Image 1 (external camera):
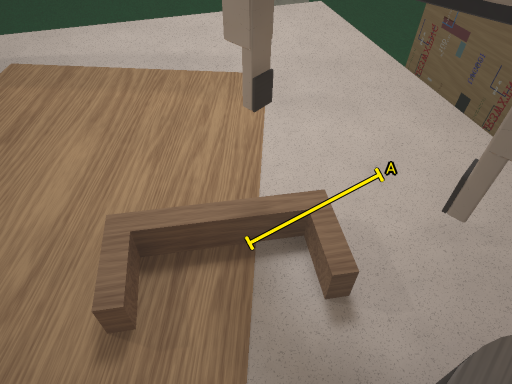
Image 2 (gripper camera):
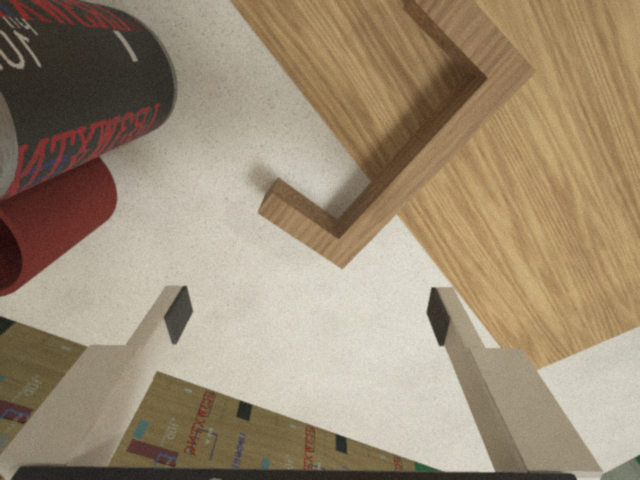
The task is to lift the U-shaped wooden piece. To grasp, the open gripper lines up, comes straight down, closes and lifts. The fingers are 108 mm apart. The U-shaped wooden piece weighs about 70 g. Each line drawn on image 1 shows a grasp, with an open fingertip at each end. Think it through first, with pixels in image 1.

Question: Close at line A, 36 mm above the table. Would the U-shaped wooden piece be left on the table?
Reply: Open fingertips: [249, 243] and [379, 174]
Way in: clear.
Between the pads: nothing. They close 7 mm short of it.
Answer: Yes.
